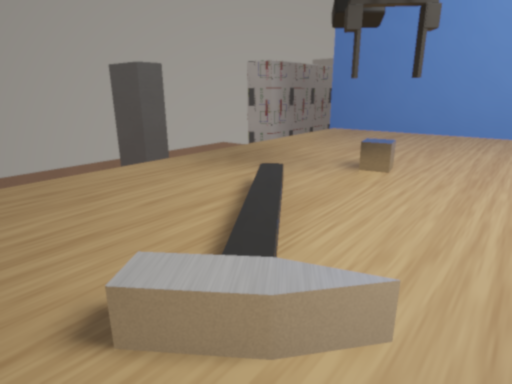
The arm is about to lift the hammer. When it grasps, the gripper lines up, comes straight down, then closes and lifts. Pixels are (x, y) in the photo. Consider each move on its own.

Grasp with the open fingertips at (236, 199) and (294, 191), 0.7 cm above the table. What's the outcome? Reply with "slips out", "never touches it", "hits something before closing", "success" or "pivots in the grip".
pivots in the grip

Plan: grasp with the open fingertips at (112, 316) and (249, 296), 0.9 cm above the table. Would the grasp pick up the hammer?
No
